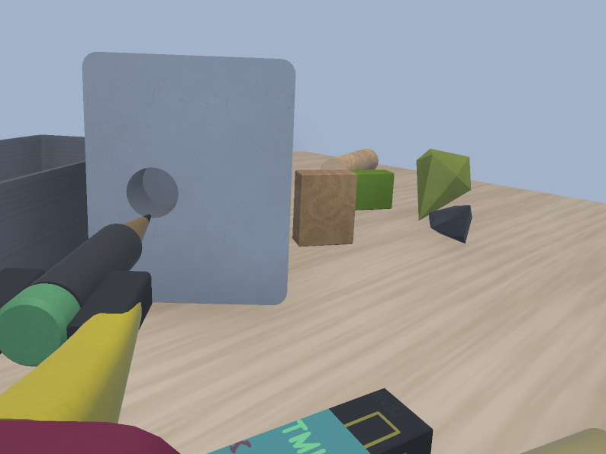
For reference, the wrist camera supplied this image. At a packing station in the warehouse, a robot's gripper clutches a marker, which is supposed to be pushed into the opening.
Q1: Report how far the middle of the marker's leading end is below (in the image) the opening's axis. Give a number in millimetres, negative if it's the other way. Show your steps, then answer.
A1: Leading end at (149, 216), opening at (152, 193)
Gap along the axis ≈ 11.1 mm
Pushed straight in, it lands at (156, 208)
Its miss has a component of 15.6 px down in the image
Scale that way ≈ 2.41 px/mm
Offset = 15.6 / 2.41 = 6.5 mm
Final answer: 6.5

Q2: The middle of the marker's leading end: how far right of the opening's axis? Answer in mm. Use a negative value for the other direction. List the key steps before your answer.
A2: Leading end at (149, 216), opening at (152, 193)
Gap along the axis ≈ 11.1 mm
Pushed straight in, it lands at (156, 208)
Its miss has a component of 3.5 px right
Scale that way ≈ 2.49 px/mm
Offset = 3.5 / 2.49 = 1.4 mm
Final answer: 1.4
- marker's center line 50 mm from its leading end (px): (99, 265)
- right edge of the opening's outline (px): (178, 192)
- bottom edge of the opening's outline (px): (153, 218)
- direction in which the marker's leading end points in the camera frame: [-0.02, -0.17, 0.99]
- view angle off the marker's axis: 22°
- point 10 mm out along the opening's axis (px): (145, 198)
